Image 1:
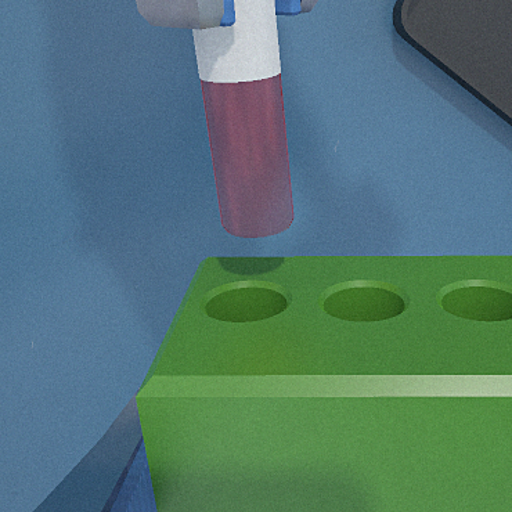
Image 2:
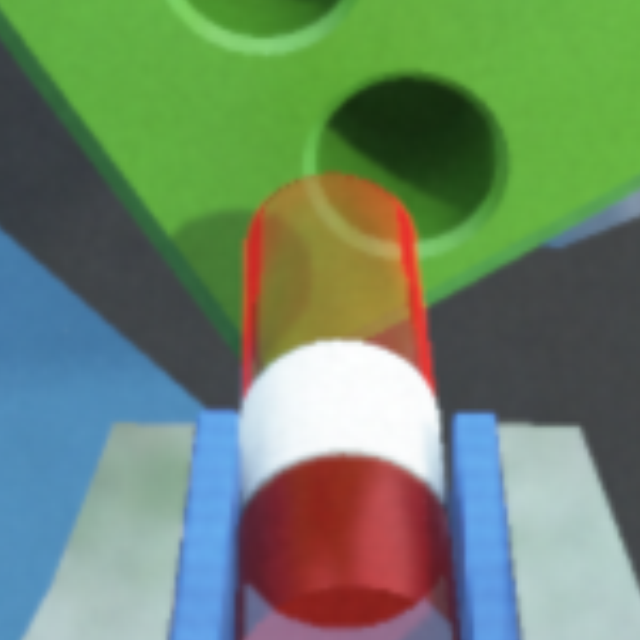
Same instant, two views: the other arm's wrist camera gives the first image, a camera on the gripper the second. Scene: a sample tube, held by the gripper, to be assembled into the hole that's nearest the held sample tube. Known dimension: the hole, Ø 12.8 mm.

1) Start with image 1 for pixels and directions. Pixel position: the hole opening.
(246, 300)

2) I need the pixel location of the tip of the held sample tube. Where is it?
(258, 225)

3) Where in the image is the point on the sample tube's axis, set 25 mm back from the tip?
(238, 56)

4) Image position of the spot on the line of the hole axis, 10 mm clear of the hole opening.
(240, 240)

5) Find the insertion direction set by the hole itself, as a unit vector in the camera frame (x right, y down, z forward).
[0.01, 0.87, 0.49]

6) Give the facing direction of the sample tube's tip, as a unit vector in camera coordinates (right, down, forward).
[0.05, 0.87, 0.50]

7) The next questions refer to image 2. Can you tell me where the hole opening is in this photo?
(406, 166)

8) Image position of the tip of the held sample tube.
(330, 243)

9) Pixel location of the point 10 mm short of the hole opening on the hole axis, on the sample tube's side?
(409, 229)

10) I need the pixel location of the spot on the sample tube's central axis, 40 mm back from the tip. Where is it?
(346, 613)

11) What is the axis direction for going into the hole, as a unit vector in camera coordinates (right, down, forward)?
[0.00, -0.45, 0.89]

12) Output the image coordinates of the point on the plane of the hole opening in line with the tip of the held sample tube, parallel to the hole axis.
(332, 176)

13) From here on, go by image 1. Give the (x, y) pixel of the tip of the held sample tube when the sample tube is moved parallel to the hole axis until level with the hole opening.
(263, 286)

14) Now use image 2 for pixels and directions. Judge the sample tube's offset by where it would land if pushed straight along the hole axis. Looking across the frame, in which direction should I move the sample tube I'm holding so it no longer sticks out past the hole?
To the right.

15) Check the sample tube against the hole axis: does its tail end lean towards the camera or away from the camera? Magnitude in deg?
Away, 1.5°

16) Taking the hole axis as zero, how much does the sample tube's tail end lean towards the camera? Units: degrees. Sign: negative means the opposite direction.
-1.5

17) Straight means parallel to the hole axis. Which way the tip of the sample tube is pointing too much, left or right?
It points too much to the left.

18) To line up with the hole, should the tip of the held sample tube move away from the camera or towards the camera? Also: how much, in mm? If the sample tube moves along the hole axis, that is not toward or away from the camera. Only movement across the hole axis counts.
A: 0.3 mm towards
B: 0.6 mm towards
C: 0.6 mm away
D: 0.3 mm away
B

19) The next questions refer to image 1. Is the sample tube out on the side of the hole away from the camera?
Yes
